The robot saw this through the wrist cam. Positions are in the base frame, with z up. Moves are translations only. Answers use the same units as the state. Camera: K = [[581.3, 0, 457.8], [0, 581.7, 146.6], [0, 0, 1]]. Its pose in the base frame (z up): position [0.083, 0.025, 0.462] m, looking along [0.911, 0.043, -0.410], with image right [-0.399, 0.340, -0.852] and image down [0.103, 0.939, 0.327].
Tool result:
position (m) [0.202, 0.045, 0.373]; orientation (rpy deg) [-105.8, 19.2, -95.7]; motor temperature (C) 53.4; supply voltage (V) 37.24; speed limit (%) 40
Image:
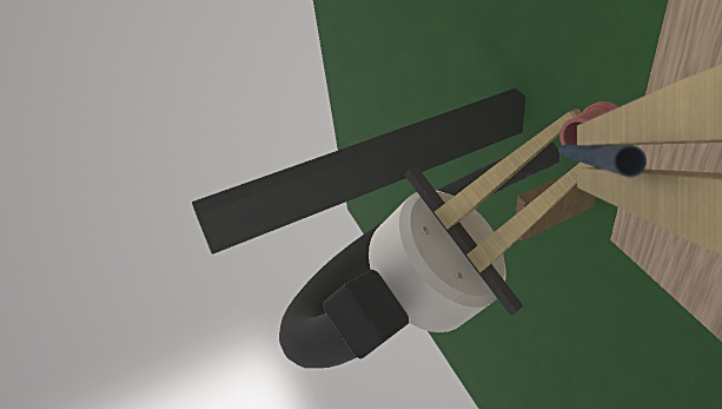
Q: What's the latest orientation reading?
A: [-105.8, 19.2, -95.7]
